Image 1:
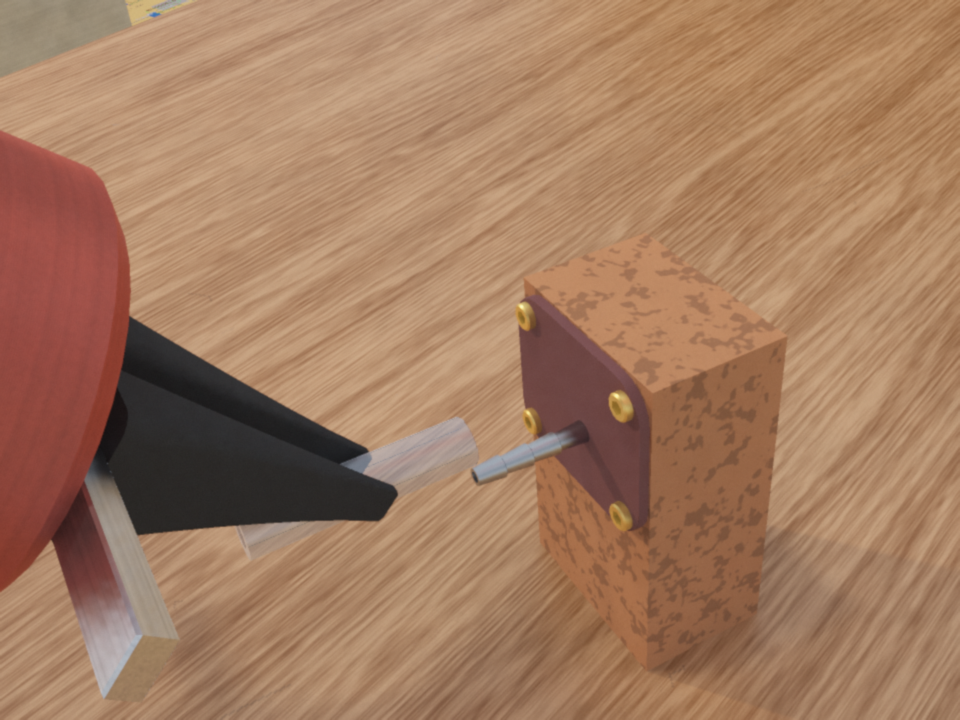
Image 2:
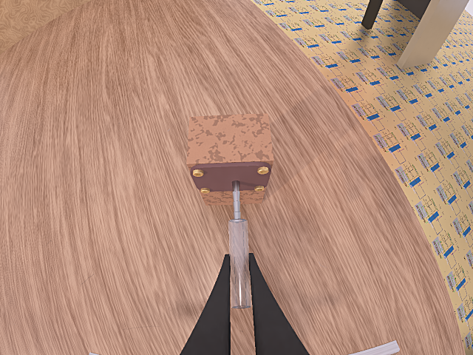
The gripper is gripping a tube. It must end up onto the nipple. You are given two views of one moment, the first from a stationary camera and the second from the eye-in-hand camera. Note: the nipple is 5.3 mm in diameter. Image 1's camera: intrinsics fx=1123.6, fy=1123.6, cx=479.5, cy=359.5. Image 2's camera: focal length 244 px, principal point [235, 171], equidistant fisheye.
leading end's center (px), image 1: [467, 440]
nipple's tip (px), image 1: [474, 477]
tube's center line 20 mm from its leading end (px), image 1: [380, 476]
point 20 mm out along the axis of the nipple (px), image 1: [391, 513]
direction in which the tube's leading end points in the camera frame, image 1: [0.88, -0.34, 0.34]
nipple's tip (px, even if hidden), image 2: [237, 222]
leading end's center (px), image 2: [237, 220]
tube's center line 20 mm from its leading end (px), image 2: [239, 254]
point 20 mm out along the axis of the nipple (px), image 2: [238, 254]
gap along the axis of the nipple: 1.1 mm
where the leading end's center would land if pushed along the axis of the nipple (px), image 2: [237, 218]
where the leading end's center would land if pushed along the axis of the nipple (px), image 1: [471, 438]

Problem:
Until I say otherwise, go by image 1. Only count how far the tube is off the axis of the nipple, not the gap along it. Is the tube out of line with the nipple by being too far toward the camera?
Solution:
Yes

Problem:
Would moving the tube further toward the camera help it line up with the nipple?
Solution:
No

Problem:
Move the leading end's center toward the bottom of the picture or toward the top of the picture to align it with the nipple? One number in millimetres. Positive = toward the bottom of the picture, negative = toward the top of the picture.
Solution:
7.8

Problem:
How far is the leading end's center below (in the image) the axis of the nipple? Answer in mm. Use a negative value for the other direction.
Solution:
-7.8

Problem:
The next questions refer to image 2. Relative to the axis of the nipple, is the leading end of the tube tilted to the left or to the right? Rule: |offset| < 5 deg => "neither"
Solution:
neither
